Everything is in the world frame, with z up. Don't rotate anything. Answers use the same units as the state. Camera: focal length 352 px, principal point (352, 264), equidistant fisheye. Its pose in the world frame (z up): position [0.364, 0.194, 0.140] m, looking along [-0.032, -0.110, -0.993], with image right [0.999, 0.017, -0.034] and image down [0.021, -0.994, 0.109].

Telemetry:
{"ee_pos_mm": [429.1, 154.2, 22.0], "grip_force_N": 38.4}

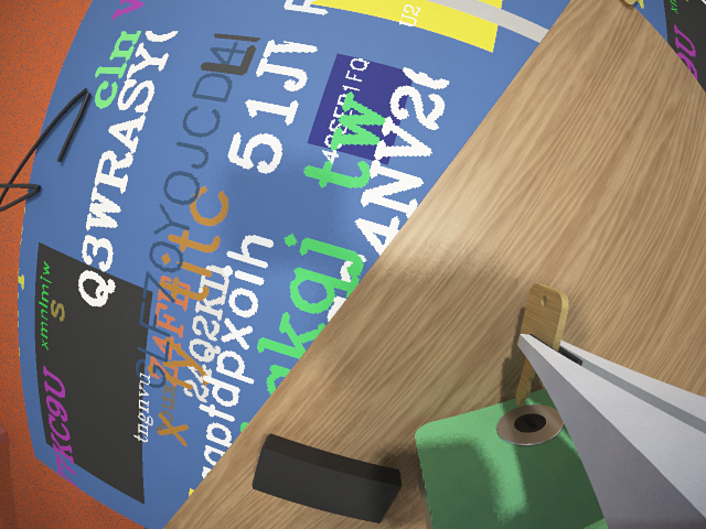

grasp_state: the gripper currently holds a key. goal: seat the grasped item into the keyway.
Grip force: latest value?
38.4 N

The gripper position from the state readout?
[429.1, 154.2, 22.0]
